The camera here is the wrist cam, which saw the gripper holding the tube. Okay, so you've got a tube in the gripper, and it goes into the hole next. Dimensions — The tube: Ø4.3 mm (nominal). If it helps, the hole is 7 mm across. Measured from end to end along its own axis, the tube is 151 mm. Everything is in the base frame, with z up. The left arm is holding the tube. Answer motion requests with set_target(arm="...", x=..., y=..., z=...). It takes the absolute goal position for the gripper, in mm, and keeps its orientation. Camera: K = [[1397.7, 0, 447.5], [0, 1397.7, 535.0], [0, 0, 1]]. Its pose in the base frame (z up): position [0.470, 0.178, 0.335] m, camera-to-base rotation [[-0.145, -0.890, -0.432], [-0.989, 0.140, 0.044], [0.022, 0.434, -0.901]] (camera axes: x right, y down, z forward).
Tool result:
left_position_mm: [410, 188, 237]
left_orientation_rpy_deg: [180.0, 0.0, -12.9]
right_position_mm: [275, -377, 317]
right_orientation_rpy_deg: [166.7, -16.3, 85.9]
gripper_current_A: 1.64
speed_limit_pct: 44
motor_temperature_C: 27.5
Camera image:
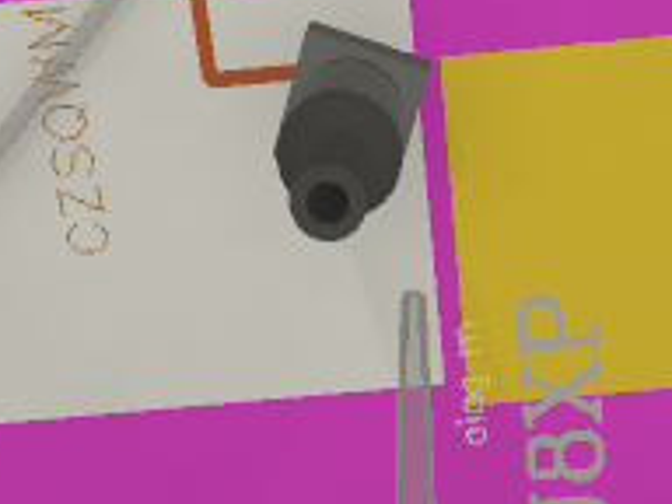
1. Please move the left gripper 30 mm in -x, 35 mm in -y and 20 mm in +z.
set_target(arm="left", x=380, y=153, z=257)
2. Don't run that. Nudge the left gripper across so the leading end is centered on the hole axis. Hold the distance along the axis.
set_target(arm="left", x=426, y=200, z=237)
